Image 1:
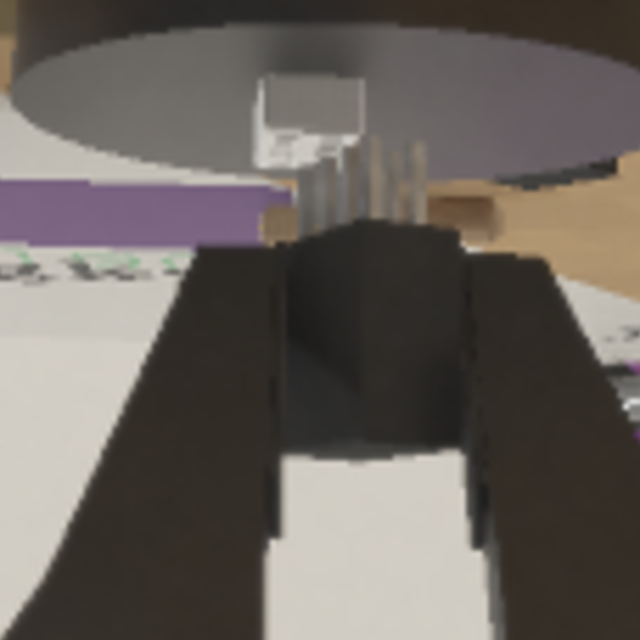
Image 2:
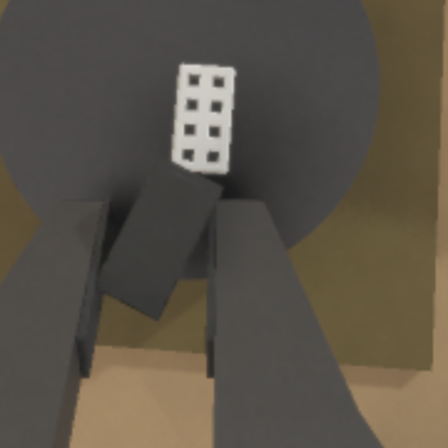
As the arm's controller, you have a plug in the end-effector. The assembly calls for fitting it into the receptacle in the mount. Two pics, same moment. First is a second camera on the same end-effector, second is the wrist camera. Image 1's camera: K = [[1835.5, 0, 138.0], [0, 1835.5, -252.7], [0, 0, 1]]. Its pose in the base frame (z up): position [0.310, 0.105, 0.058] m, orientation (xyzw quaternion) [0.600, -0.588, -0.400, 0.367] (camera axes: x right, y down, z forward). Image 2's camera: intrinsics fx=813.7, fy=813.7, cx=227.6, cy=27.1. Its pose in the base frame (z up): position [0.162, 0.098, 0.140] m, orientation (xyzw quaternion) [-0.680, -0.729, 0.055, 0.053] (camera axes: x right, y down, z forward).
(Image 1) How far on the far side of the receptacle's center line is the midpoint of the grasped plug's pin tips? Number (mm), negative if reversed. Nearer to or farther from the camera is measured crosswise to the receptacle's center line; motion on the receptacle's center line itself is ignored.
-13.8
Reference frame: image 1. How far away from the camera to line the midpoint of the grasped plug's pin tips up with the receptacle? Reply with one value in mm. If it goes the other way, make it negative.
13.8
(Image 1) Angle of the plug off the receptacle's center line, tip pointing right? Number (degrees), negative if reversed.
-1
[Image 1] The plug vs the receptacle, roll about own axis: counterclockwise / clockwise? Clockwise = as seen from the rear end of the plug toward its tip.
Clockwise
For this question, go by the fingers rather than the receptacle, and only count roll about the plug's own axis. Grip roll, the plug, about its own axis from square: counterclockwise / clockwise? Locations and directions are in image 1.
Clockwise
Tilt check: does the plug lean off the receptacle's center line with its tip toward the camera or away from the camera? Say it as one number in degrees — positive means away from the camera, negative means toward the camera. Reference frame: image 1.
1
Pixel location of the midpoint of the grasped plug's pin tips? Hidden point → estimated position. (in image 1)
[359, 155]
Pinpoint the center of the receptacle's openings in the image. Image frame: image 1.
[305, 152]
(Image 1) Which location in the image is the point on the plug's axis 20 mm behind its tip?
[362, 438]
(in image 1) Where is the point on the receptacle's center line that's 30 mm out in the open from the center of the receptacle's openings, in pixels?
[301, 546]
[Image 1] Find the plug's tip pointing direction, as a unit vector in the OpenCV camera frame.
[0.04, -0.90, 0.43]
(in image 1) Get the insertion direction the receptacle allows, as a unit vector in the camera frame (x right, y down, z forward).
[0.05, -0.91, 0.41]
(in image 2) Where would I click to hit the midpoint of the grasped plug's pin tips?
[171, 221]
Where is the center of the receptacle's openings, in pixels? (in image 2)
[203, 118]
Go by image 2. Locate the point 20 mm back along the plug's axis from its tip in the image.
[157, 239]
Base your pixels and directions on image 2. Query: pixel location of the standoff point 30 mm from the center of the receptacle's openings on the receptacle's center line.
[194, 106]
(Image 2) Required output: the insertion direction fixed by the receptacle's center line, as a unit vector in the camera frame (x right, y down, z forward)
[0.00, 0.15, 0.99]
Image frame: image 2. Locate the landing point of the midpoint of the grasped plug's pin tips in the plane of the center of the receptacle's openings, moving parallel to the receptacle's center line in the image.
[173, 219]
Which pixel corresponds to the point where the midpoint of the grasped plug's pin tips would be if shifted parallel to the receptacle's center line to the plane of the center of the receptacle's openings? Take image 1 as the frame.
[359, 115]
